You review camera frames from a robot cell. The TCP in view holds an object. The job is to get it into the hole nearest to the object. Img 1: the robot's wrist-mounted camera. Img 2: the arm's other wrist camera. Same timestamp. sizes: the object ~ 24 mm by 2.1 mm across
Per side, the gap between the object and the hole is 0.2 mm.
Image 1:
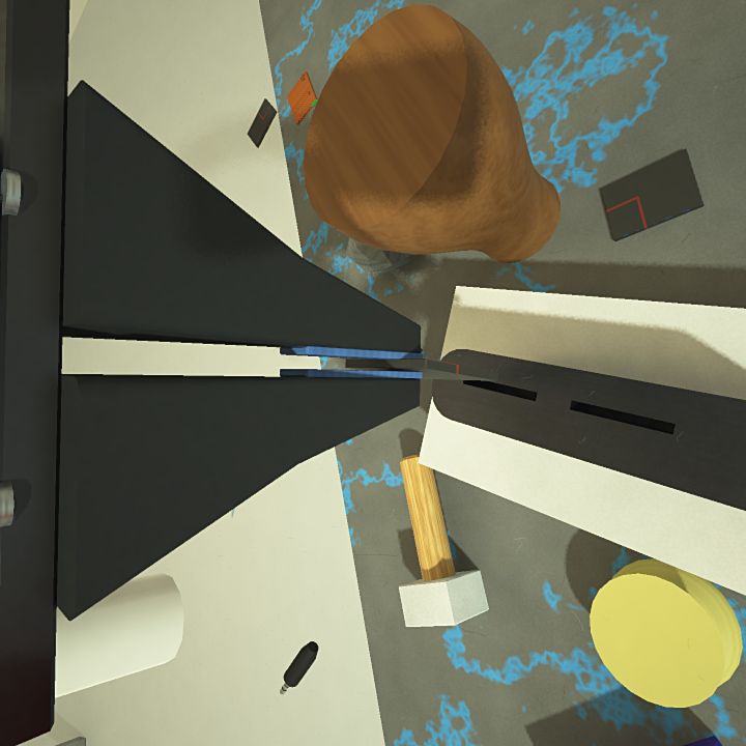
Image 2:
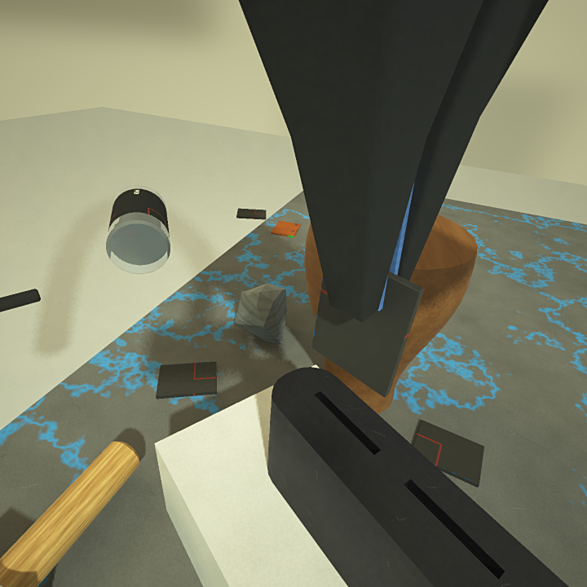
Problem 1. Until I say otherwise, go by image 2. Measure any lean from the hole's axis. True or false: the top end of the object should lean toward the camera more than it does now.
False

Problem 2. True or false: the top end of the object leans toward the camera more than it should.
True

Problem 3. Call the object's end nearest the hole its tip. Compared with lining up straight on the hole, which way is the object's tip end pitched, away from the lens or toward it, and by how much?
Away from the lens, 2°

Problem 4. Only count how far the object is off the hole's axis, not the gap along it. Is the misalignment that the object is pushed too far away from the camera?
Yes

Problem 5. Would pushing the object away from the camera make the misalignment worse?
Yes

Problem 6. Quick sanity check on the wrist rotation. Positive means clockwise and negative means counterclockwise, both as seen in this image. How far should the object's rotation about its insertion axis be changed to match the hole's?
10°

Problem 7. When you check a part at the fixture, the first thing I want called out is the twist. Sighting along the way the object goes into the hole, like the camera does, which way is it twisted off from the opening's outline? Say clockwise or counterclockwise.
counterclockwise

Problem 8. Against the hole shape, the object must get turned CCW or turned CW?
CW

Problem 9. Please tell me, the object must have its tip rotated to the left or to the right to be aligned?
To the right.

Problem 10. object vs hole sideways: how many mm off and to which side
2.0 mm, left

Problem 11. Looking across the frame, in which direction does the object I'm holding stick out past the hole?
To the left.
